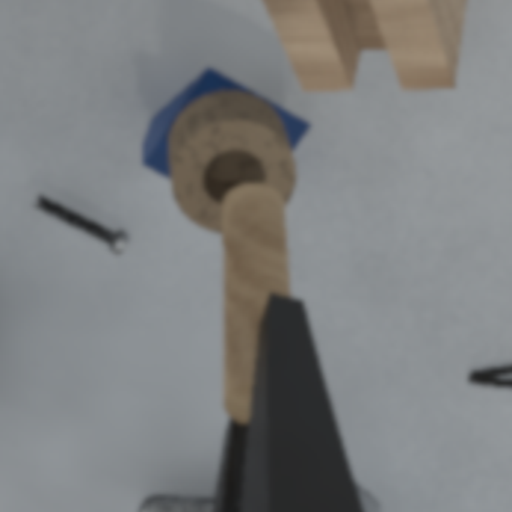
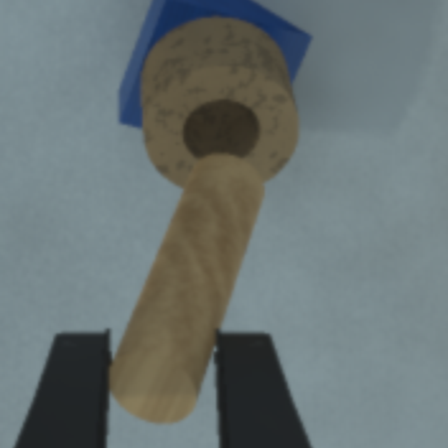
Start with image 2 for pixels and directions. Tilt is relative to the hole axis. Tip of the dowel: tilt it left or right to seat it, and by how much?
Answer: Left by 18°
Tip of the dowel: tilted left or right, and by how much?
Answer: Right by 18°
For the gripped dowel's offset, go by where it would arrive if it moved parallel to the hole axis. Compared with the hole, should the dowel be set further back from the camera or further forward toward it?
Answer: Further forward
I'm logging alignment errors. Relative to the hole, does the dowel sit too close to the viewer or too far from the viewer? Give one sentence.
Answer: It sits too far from the viewer.
